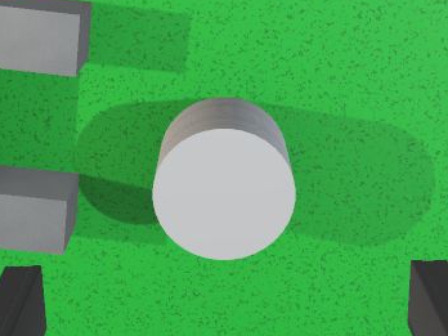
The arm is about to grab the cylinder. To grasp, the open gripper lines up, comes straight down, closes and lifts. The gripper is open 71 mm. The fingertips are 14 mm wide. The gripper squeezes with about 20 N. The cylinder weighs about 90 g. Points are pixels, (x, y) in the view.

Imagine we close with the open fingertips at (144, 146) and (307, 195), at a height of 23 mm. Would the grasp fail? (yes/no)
no
